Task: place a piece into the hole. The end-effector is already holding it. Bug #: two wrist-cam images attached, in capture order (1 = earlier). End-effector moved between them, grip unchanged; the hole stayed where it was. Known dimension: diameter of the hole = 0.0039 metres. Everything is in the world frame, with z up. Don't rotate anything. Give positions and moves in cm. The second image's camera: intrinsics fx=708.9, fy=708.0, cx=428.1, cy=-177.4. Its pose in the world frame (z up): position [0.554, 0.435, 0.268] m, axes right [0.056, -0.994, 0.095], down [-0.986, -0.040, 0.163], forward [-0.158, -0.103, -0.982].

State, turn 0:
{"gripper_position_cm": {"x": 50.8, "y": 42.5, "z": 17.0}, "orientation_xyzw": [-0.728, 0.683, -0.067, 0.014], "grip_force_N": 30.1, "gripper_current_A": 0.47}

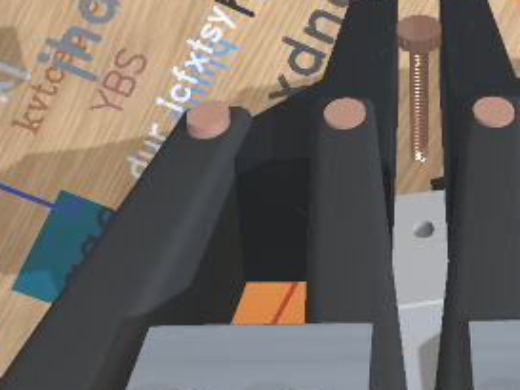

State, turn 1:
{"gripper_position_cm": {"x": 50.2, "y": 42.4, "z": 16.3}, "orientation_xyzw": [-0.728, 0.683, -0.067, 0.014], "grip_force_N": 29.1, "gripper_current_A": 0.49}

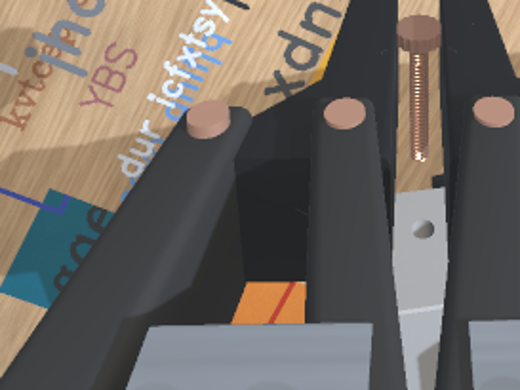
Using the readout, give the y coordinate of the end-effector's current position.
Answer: 42.4 cm

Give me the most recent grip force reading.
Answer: 29.1 N
